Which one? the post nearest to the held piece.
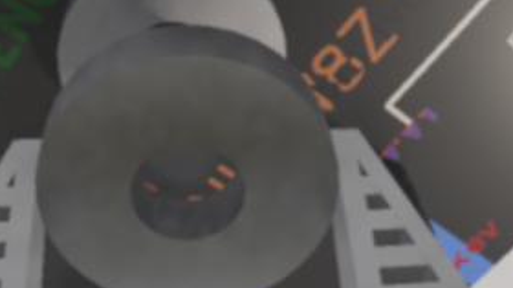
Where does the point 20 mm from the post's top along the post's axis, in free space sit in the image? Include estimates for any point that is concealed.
(182, 238)
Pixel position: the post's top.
(178, 158)
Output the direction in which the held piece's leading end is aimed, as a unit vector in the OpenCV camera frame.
[0.00, -0.50, 0.86]
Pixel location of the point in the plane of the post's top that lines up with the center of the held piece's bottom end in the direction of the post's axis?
(186, 152)
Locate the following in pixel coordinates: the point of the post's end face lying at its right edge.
(219, 155)
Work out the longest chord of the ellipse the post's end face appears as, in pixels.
84 px
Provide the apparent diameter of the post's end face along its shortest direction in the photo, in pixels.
71 px
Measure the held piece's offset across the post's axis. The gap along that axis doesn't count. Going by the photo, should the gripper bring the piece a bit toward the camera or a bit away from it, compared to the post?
A bit away from the camera, 0.9 mm.
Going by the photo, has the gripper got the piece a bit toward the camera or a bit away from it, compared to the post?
A bit toward the camera, 0.9 mm.
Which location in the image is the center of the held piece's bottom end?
(186, 155)
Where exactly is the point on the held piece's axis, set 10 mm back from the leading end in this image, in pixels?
(187, 193)
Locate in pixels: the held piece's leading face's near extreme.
(177, 24)
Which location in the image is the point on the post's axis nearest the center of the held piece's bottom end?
(178, 161)
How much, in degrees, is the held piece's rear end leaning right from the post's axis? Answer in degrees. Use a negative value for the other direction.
-1
